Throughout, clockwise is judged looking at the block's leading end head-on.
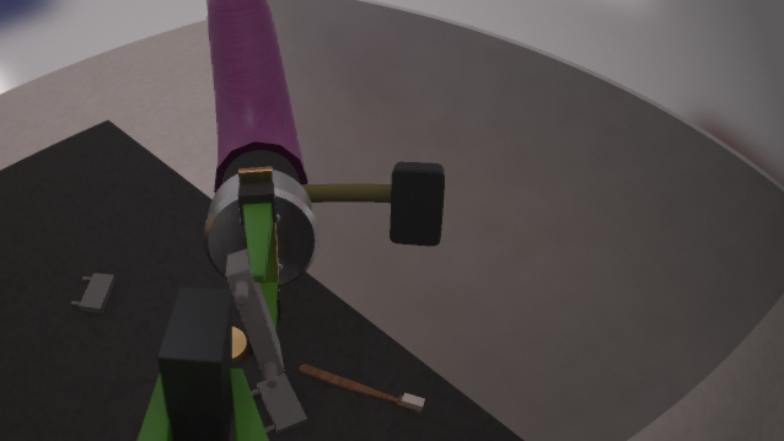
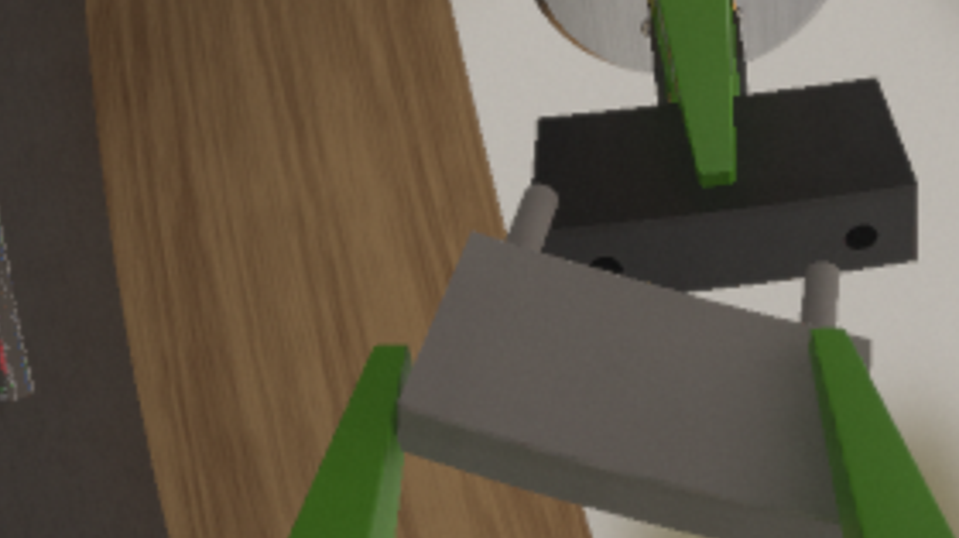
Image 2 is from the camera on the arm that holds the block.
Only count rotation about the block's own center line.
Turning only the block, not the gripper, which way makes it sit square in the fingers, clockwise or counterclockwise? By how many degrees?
13° clockwise
